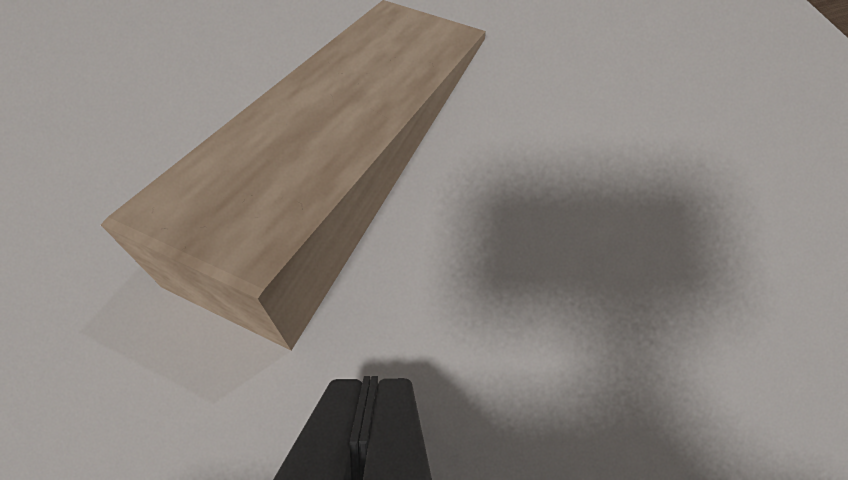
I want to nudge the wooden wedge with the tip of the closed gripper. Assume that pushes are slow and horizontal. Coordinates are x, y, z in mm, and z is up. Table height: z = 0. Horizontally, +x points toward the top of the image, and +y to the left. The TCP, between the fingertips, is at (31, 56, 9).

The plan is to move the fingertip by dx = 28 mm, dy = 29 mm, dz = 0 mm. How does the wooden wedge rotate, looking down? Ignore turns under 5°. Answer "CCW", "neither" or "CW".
CW
